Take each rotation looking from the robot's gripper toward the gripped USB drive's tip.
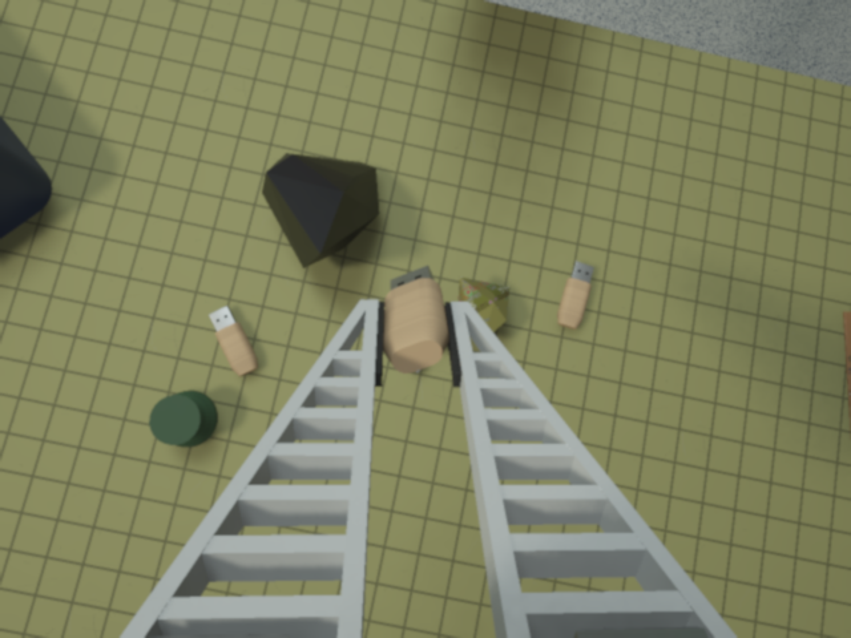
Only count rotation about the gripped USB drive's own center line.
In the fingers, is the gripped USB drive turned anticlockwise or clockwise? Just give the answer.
Anticlockwise

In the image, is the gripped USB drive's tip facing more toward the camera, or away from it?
Away
